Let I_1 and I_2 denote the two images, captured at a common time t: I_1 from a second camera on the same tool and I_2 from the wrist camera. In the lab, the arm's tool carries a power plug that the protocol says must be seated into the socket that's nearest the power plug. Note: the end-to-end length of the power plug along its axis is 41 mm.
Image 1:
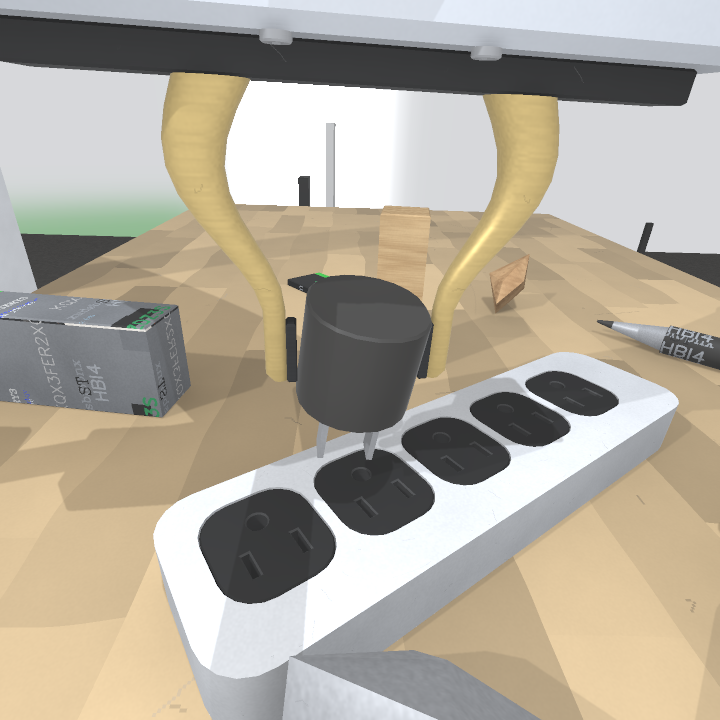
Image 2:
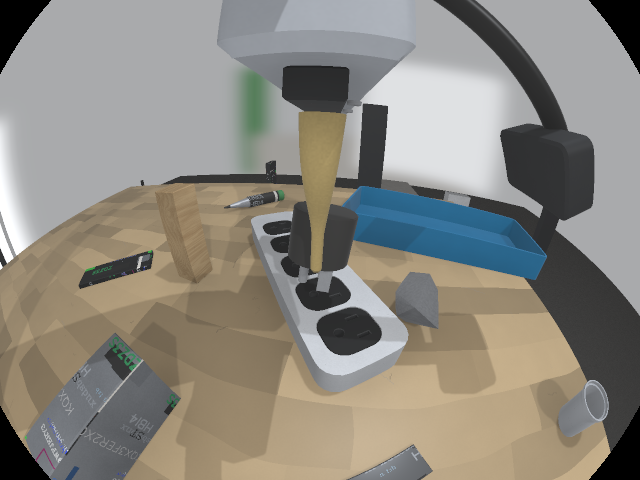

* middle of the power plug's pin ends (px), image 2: (313, 283)
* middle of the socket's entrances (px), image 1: (373, 486)
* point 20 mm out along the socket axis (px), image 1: (377, 427)
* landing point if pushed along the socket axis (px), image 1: (341, 475)

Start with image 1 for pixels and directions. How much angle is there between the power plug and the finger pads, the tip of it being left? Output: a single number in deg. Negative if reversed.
6.4
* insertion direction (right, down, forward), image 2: [-0.03, 0.87, 0.48]
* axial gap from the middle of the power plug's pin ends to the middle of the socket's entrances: 13 mm

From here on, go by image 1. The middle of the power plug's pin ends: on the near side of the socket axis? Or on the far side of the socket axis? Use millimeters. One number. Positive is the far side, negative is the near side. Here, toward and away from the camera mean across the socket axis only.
4
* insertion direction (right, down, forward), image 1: [-0.04, 0.89, 0.46]

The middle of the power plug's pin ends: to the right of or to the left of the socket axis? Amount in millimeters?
left, 9 mm

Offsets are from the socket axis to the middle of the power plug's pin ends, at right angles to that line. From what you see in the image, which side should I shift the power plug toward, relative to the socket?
The right
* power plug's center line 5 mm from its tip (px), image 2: (314, 275)

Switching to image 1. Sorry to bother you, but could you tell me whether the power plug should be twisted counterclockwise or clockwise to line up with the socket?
Counterclockwise

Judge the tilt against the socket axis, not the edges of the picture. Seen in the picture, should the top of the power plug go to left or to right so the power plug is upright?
left

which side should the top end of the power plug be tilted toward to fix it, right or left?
left
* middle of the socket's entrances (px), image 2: (322, 291)
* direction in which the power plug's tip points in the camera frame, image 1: [-0.17, 0.82, 0.55]
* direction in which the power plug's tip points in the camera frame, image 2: [-0.16, 0.91, 0.37]
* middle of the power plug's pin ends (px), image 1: (341, 437)

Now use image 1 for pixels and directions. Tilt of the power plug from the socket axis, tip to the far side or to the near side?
far side
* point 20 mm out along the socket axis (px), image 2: (324, 264)
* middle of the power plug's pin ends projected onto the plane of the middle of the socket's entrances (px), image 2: (312, 300)
